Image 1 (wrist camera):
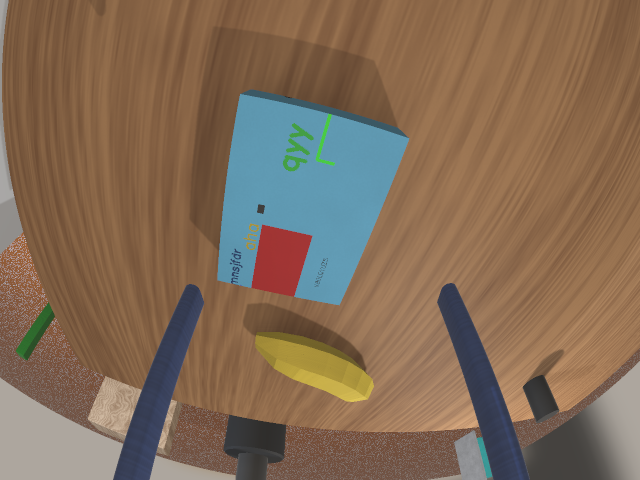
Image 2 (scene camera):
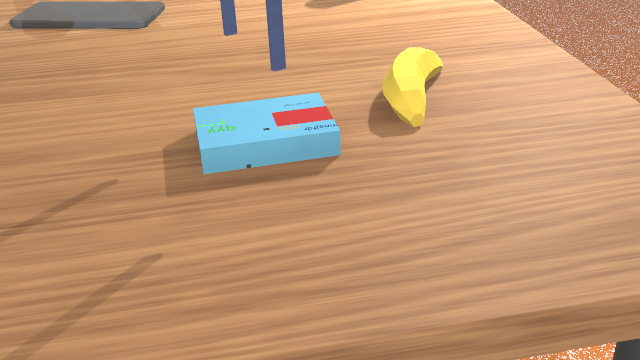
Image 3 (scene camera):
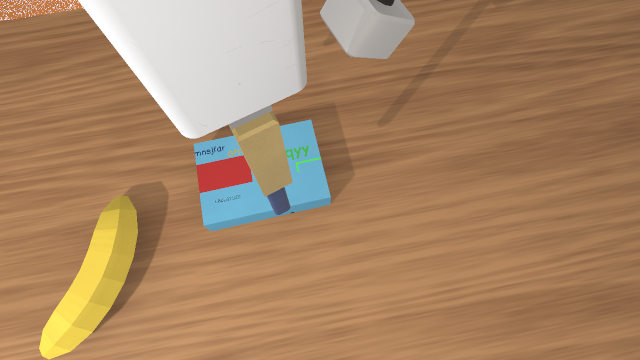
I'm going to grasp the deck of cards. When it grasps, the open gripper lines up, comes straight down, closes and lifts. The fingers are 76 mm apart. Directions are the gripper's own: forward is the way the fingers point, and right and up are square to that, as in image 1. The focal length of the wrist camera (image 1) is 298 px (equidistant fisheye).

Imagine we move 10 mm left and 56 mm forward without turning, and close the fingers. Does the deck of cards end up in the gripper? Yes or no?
Yes

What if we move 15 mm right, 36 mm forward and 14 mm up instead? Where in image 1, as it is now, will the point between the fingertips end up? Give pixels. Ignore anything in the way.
(360, 202)
